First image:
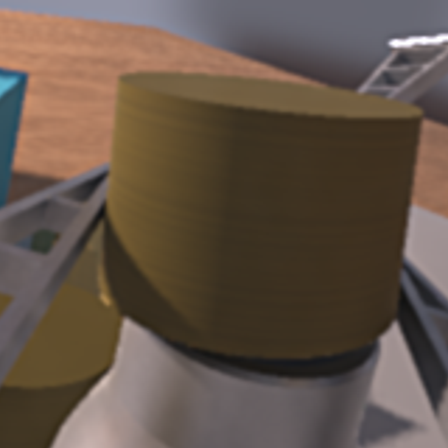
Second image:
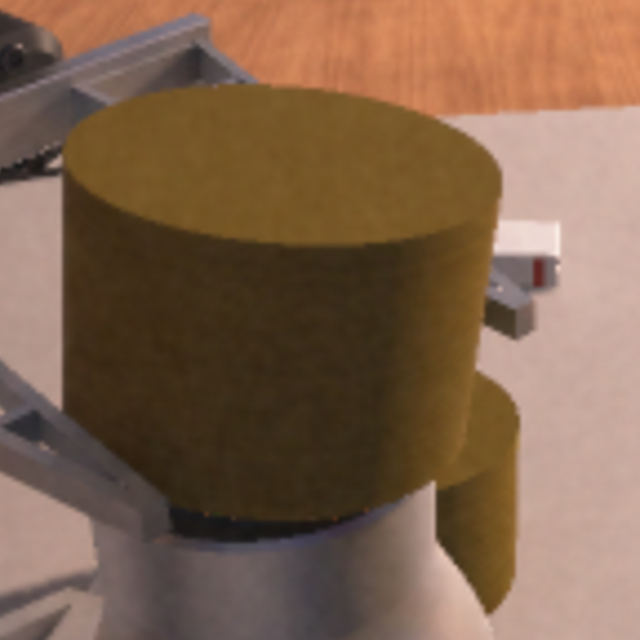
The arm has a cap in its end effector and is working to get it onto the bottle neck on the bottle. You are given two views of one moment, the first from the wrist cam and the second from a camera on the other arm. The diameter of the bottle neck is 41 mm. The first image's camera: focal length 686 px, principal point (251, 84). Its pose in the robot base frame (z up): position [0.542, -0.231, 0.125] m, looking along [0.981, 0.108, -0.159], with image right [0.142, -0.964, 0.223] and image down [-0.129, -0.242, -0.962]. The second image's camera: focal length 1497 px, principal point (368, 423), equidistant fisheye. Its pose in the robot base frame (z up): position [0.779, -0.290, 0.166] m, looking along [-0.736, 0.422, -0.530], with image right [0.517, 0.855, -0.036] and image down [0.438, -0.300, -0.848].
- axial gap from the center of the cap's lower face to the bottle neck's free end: 3 mm
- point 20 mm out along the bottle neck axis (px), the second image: (243, 287)
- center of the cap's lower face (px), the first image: (247, 286)
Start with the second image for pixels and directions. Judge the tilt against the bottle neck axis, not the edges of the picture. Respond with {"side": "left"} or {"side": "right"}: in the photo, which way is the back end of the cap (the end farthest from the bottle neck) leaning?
{"side": "right"}
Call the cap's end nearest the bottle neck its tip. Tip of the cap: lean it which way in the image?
Right
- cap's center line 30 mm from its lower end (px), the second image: (283, 166)
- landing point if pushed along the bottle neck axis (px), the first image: (243, 304)
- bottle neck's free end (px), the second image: (256, 441)
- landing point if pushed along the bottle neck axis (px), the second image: (266, 430)
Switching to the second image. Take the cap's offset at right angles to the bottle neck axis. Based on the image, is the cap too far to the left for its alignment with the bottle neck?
No
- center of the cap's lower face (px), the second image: (264, 406)
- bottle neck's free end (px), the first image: (257, 303)
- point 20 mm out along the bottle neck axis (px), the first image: (286, 188)
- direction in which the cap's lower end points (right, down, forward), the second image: [-0.10, 0.85, 0.51]
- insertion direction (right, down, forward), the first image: [-0.22, 0.96, 0.16]
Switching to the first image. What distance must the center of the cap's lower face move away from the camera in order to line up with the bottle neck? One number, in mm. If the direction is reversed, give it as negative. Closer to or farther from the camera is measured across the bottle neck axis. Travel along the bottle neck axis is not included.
1
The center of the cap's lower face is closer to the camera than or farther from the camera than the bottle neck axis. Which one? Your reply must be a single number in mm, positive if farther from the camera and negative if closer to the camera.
-1
